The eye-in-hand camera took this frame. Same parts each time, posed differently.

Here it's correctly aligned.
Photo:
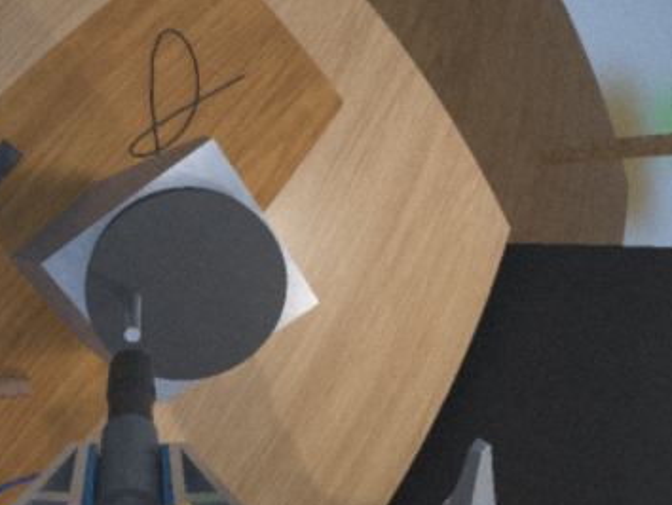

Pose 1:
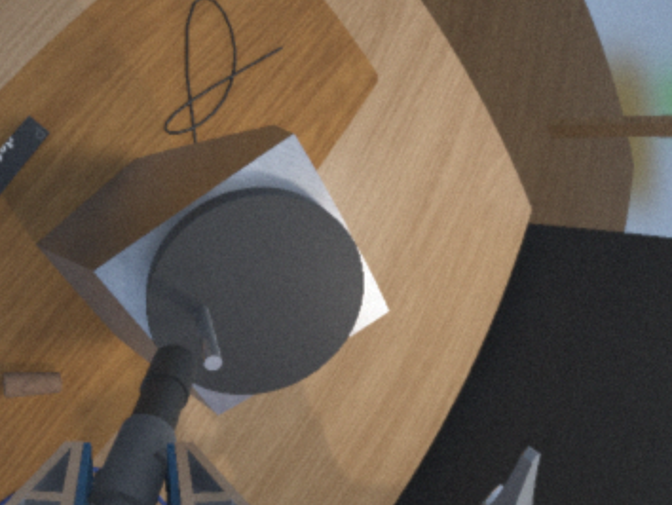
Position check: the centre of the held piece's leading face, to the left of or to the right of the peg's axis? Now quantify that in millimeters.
left, 10.3 mm
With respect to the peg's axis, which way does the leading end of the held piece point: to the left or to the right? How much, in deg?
right, 15°
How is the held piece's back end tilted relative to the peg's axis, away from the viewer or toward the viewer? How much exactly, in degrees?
toward, 4°
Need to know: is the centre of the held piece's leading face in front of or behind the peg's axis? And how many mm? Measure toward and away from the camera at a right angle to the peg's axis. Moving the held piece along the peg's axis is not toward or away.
in front, 3.4 mm
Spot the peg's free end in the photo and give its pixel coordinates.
(213, 363)
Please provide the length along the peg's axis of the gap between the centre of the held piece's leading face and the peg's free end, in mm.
1.7 mm

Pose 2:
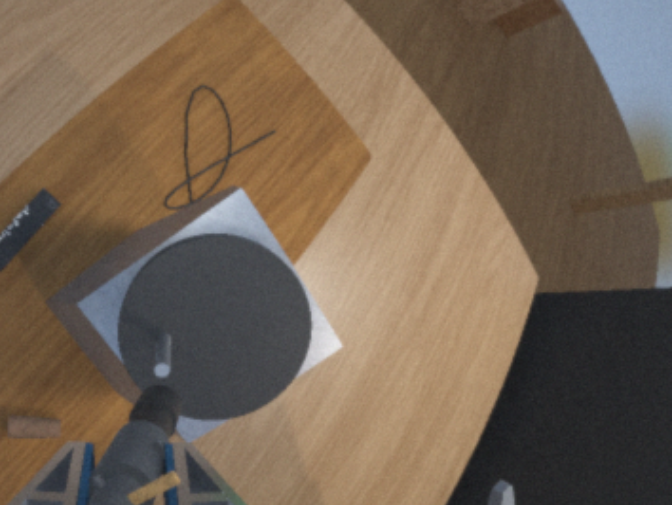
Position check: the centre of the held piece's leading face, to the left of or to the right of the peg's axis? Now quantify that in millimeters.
0.0 mm
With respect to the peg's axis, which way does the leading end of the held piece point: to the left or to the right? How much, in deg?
right, 6°
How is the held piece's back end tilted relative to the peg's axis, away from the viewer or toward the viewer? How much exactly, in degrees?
toward, 10°
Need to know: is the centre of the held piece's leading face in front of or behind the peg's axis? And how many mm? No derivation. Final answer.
0.0 mm
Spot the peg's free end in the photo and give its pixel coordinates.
(162, 370)
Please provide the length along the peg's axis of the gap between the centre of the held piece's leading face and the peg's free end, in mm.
24.2 mm

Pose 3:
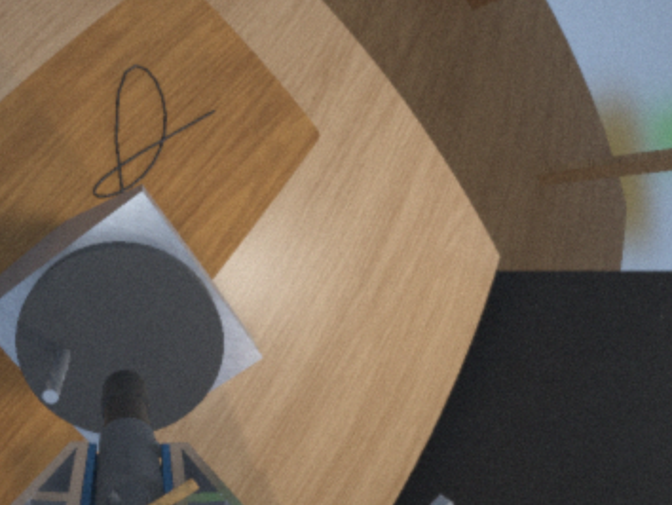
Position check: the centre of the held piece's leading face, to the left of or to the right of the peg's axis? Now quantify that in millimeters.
right, 21.1 mm
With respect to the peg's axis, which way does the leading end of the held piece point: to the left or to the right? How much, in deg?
left, 1°
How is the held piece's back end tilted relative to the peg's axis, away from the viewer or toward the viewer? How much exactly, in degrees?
toward, 8°
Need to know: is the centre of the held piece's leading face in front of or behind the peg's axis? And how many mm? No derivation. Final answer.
in front, 13.3 mm
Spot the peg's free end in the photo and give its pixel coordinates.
(50, 396)
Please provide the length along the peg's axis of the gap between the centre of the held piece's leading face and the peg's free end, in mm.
9.8 mm
